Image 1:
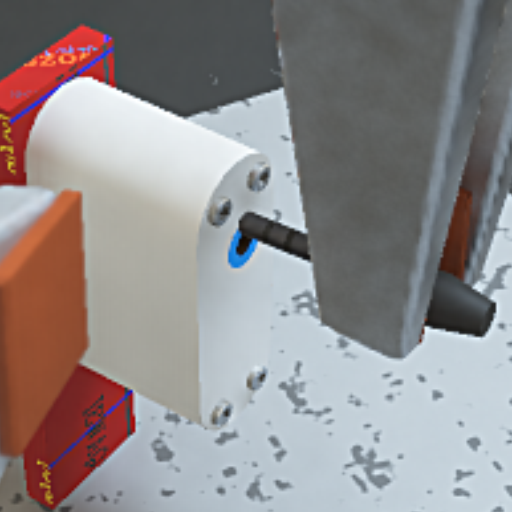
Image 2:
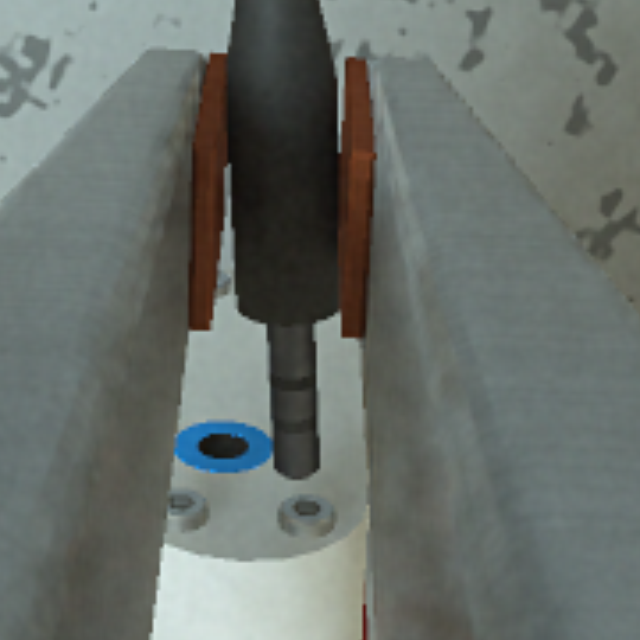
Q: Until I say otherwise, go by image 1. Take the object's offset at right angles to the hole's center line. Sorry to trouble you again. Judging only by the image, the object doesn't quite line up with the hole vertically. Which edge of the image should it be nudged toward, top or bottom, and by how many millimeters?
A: Bottom, 3 mm
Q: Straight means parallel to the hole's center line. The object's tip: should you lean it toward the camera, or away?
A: away
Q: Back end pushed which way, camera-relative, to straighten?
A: Toward the camera.
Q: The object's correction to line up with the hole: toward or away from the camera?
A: Away
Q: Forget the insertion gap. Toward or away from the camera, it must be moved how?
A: Away from the camera
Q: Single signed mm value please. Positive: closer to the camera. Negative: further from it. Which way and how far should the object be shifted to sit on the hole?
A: -11
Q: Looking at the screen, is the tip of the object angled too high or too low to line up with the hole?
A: Too low
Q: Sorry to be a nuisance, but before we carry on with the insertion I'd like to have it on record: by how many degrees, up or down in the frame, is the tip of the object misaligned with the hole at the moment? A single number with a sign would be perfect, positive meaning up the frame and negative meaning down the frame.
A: -3°
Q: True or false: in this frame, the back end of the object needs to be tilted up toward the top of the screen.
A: False
